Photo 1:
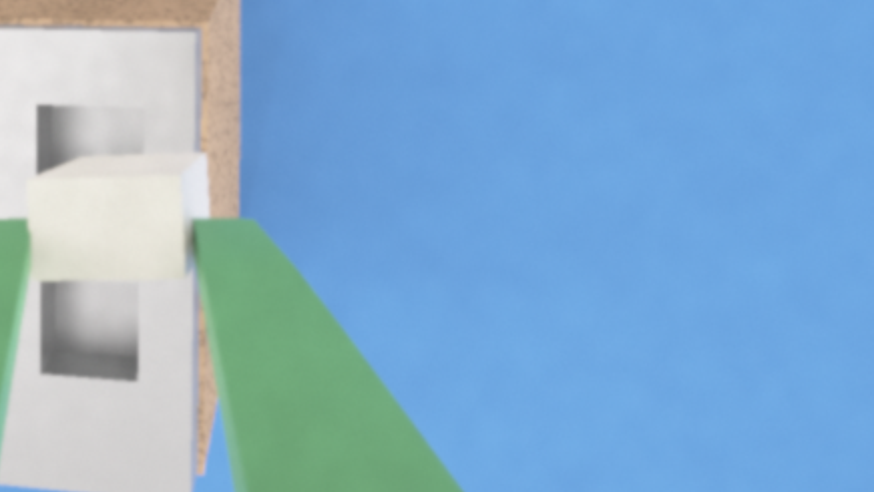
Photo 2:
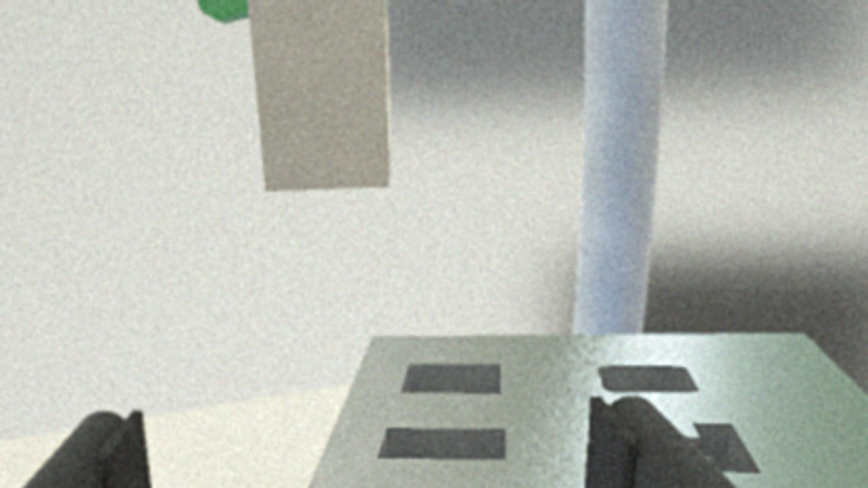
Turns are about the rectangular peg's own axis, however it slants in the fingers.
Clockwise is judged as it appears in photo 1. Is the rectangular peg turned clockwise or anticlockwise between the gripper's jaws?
anticlockwise
